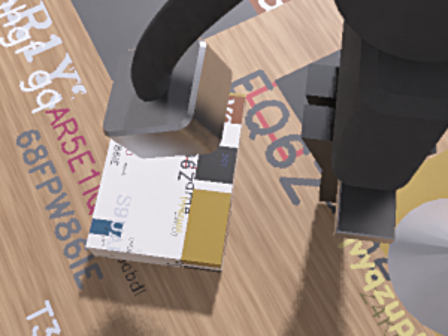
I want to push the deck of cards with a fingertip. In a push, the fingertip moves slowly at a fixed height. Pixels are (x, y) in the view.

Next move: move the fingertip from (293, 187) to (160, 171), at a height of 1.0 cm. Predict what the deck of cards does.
It slides along with almost no turn.
